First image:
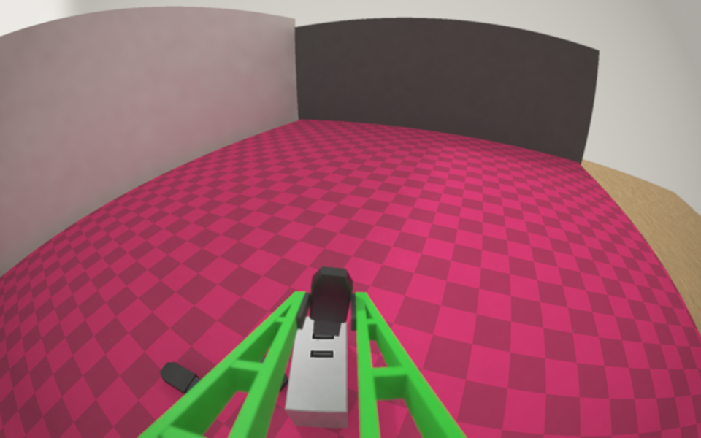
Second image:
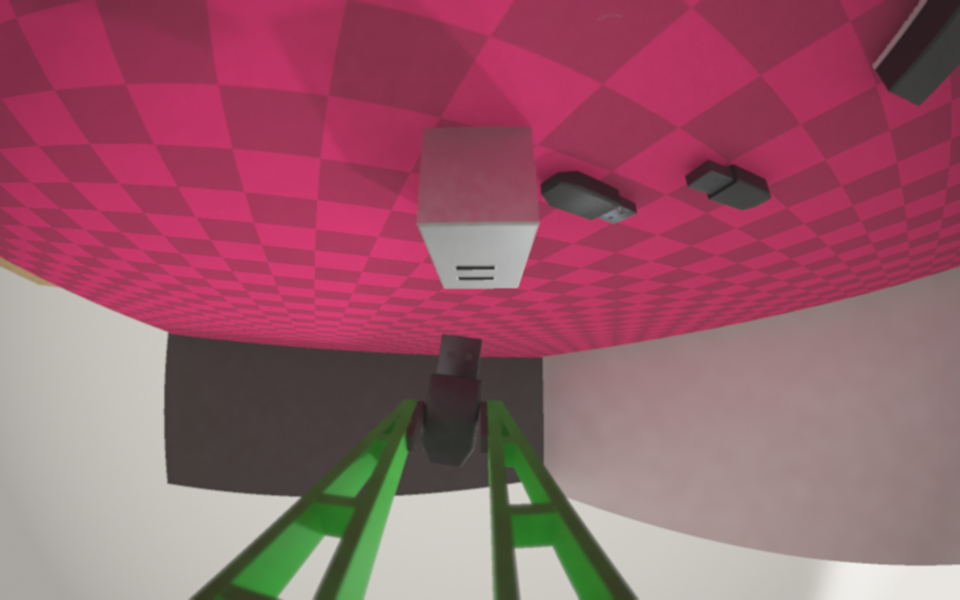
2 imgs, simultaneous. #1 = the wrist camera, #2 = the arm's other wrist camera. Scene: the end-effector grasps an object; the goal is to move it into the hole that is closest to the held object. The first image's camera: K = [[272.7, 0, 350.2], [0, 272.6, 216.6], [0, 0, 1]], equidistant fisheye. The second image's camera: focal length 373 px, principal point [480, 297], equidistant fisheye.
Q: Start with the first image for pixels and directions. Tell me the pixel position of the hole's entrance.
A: [321, 354]

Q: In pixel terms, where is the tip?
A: [326, 331]

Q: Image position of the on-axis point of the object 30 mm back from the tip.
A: [331, 286]

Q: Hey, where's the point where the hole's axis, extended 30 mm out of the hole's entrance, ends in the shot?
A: [316, 319]

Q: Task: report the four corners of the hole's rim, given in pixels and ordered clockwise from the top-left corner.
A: [310, 350], [333, 350], [333, 358], [309, 357]

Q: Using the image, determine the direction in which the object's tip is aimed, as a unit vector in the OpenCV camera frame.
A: [-0.13, 0.86, 0.50]

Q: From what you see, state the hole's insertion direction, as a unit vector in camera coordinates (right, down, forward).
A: [0.01, 0.86, 0.51]

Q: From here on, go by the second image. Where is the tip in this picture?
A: [462, 337]

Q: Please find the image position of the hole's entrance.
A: [475, 267]

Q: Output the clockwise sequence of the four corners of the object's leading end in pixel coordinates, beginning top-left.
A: [441, 333], [482, 338], [482, 340], [443, 335]

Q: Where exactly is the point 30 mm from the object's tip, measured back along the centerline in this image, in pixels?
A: [448, 436]

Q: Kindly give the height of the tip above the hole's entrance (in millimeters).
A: 22 mm

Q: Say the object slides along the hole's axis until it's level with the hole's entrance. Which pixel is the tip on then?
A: [462, 267]

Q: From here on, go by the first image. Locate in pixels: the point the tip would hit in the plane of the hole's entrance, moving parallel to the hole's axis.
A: [329, 355]

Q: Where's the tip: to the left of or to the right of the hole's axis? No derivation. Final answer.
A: right

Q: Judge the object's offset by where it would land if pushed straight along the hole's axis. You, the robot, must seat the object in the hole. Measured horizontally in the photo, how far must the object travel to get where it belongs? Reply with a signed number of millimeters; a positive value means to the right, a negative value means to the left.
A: -4 mm

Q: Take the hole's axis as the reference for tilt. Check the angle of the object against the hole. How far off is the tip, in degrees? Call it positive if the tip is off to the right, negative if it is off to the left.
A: -7.8°

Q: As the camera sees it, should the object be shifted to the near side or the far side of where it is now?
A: the far side

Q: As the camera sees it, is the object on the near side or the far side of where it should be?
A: the near side
